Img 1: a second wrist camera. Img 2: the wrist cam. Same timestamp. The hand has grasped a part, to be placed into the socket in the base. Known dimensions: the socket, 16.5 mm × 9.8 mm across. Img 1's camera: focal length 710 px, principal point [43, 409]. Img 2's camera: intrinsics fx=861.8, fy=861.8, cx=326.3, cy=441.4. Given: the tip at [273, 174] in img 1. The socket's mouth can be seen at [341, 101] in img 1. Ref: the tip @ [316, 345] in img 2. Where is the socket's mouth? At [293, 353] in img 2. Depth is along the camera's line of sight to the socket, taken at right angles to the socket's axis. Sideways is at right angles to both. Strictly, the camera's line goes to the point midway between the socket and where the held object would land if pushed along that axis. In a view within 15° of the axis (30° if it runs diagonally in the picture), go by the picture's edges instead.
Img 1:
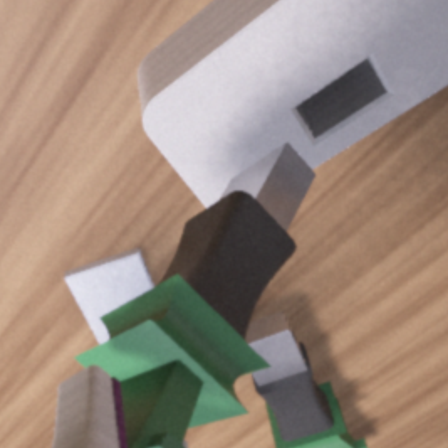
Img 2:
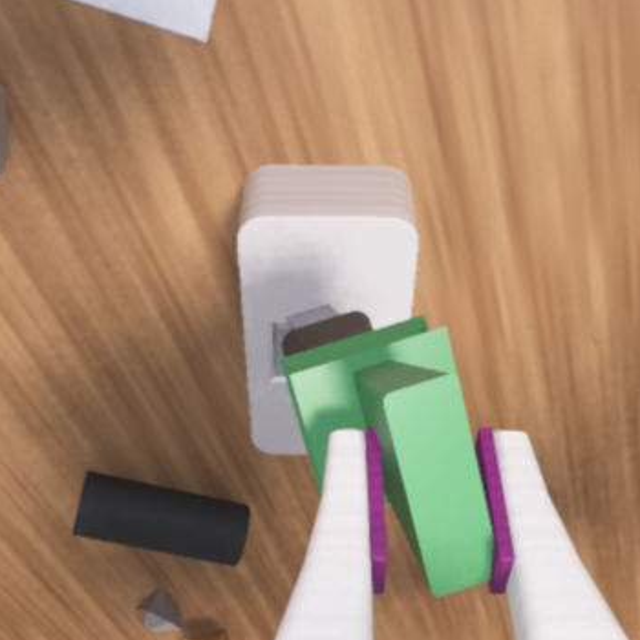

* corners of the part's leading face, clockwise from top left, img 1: [234, 177], [287, 141], [315, 172], [260, 205]
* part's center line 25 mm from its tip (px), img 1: [228, 255]
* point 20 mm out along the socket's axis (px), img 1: [366, 150]
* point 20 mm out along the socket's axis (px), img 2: [291, 411]
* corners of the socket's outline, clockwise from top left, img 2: [271, 325], [314, 325], [314, 379], [274, 379]
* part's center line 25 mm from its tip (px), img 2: [341, 373]
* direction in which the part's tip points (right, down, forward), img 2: [-0.19, -0.31, 0.93]
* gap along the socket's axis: 17.6 mm
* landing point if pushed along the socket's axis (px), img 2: [316, 295]
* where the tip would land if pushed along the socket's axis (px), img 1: [258, 131]
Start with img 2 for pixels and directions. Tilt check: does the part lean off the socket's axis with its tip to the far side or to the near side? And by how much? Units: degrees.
28 degrees to the far side
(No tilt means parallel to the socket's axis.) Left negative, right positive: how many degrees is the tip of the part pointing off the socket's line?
-10°
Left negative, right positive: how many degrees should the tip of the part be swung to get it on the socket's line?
10°
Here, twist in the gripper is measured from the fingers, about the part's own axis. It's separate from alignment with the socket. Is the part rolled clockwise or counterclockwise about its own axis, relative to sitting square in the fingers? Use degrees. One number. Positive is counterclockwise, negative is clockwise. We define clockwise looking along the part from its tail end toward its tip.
+16
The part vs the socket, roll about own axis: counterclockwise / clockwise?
counterclockwise
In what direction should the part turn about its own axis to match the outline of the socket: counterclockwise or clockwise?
clockwise
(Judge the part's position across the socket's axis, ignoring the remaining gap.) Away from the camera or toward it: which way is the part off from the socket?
toward
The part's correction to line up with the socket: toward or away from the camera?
Away
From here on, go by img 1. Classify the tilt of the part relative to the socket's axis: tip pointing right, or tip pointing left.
right
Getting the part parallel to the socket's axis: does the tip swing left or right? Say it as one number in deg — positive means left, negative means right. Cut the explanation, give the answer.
+29
